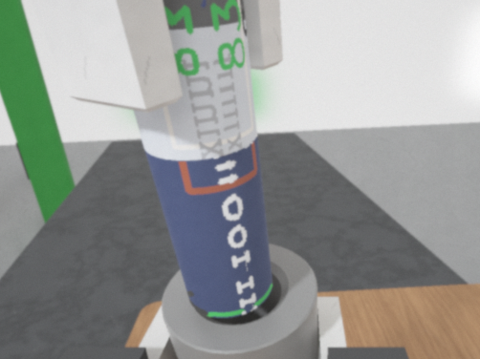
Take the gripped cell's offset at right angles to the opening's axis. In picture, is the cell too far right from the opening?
No

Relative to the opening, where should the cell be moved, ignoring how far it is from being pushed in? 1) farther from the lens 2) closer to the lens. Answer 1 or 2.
1

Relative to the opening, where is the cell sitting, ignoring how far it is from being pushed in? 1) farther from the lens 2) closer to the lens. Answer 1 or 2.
2
